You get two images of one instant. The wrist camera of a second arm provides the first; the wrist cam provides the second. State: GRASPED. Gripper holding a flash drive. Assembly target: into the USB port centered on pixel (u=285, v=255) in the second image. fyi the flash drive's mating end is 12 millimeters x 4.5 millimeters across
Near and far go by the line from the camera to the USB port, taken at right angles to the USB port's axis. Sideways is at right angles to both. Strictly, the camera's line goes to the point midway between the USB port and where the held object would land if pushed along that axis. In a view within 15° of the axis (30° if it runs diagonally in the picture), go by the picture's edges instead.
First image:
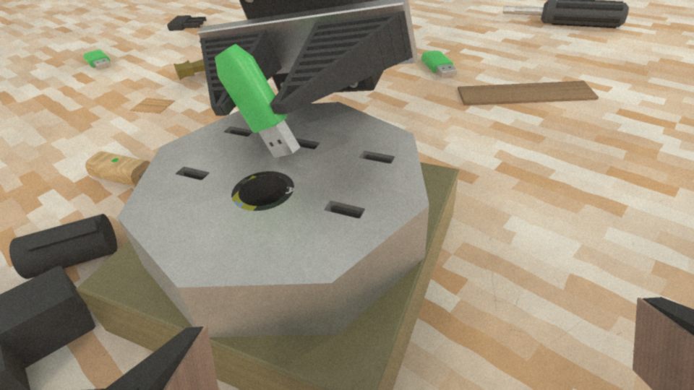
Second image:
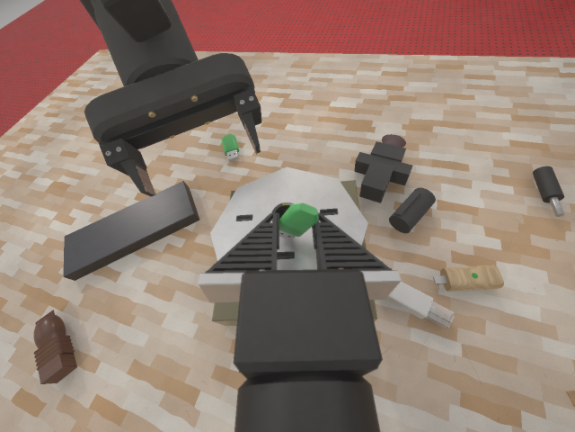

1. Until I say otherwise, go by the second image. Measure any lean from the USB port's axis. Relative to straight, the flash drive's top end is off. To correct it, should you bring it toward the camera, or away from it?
away

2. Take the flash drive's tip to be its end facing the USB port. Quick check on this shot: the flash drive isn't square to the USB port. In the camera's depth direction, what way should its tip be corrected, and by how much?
Toward the camera, 15.5°

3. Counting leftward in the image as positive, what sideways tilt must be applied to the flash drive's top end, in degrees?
25.1°

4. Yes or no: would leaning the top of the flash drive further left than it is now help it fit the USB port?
yes

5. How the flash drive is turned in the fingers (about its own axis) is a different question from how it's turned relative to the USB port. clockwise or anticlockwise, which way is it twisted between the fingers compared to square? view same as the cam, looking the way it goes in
clockwise

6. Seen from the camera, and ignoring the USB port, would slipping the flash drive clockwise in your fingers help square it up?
No

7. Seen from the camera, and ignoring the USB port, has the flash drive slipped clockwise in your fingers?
Yes

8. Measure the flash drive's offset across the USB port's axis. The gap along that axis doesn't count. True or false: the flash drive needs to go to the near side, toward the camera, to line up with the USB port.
True

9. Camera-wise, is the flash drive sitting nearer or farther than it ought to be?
farther

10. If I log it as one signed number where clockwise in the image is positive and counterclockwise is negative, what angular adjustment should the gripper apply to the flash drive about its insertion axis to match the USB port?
-12.0°

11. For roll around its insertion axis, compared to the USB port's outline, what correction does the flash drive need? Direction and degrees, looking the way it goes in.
Counterclockwise 12.0°
